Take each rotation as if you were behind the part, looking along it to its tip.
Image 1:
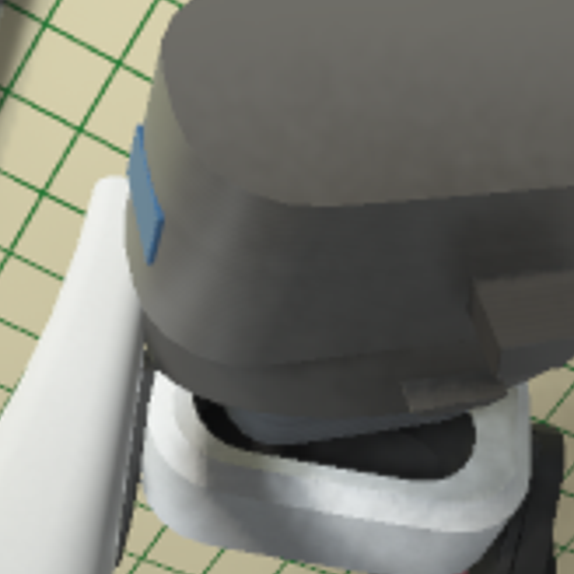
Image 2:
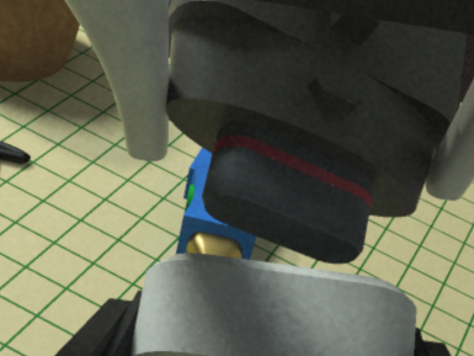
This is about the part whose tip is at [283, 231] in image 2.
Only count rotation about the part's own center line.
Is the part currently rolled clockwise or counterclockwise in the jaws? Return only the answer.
counterclockwise
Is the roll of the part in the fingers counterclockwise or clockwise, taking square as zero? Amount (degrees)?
18 deg counterclockwise
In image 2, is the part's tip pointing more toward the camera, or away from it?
toward
